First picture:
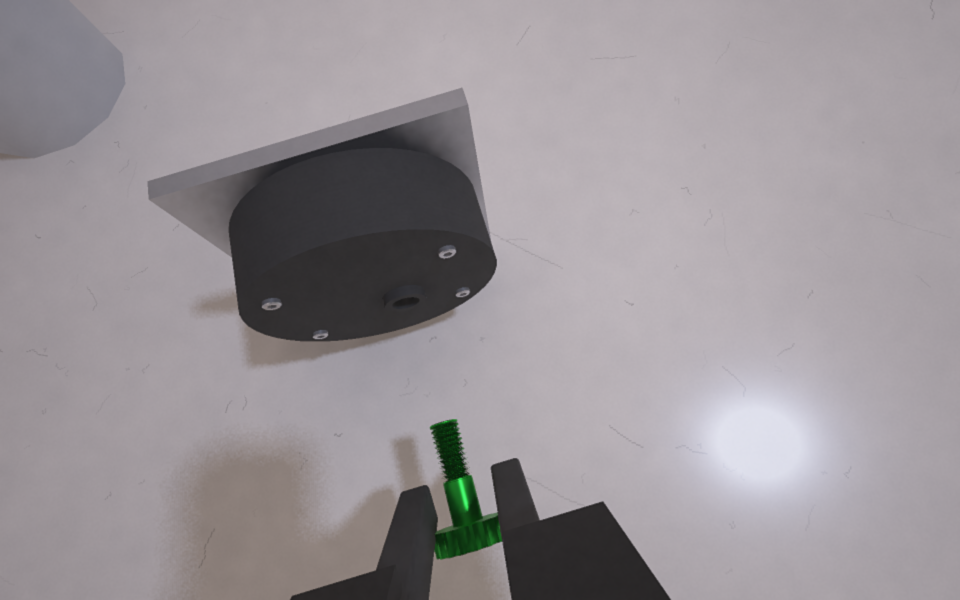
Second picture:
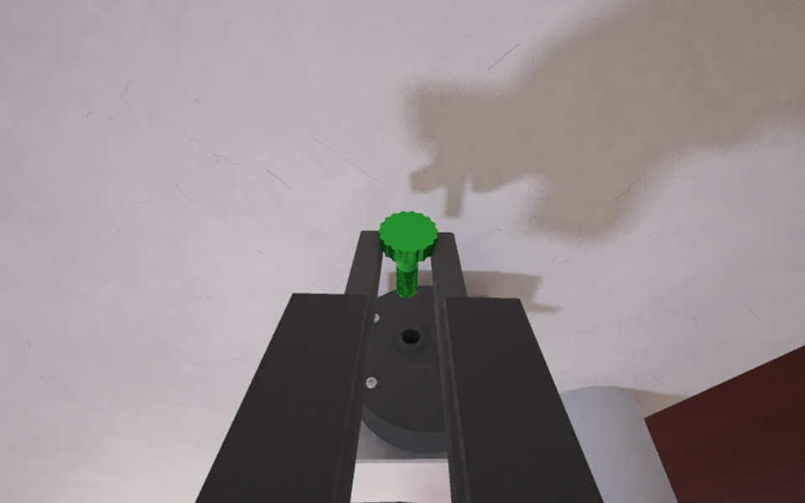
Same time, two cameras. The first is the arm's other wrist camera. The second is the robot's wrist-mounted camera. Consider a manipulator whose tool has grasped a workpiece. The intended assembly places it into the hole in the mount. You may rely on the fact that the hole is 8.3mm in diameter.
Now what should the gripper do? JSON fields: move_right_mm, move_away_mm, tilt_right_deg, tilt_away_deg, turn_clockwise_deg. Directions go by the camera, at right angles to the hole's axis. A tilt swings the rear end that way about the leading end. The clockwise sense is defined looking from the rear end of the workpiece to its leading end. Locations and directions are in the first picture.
{"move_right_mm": -2.1, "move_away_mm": 3.3, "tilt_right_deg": 0, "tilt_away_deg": 0, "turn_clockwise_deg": 0}

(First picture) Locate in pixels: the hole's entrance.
x=405, y=303

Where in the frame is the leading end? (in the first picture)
x=443, y=422

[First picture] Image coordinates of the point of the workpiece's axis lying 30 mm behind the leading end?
x=473, y=543

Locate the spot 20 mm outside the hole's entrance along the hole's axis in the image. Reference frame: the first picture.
x=421, y=367

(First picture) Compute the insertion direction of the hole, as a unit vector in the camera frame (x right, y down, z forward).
[-0.27, -0.91, 0.32]

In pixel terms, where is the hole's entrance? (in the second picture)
x=410, y=336

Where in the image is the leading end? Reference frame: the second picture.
x=406, y=289

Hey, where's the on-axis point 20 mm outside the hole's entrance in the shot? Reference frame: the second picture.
x=412, y=309

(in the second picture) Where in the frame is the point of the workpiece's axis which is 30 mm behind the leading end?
x=408, y=232

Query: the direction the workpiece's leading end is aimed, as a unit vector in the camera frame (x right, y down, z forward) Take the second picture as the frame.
[-0.01, 0.69, 0.73]

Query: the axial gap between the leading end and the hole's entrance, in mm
36.7 mm

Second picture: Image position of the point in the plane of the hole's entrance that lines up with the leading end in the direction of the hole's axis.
x=405, y=341

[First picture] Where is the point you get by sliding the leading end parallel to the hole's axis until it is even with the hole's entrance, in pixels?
x=412, y=297
